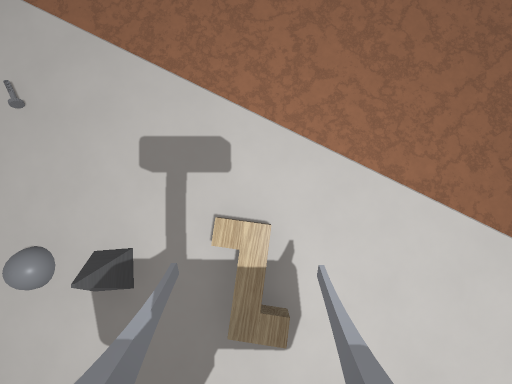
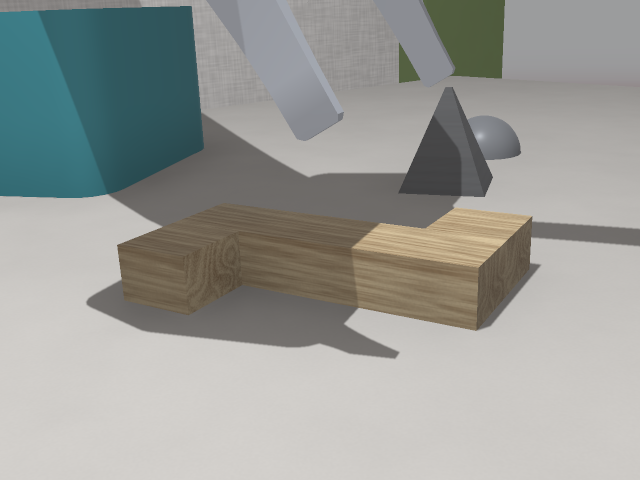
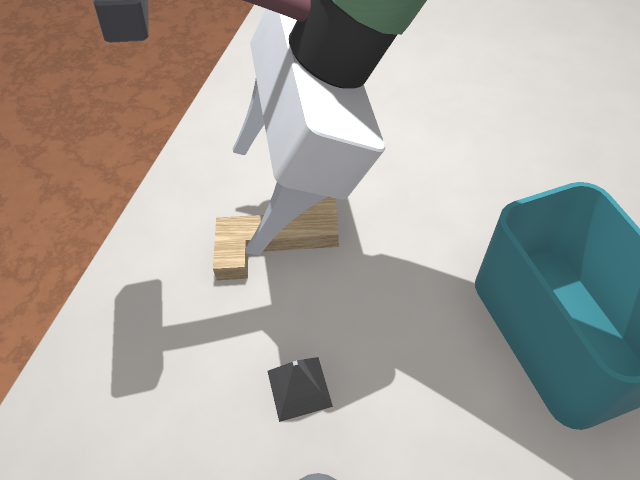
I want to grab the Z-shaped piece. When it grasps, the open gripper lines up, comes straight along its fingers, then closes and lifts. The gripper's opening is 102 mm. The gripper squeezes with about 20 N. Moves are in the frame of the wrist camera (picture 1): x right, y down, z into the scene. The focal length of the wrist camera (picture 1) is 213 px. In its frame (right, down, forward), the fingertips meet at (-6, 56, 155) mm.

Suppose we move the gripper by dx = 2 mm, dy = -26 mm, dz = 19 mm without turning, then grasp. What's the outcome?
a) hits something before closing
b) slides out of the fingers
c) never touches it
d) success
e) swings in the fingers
c
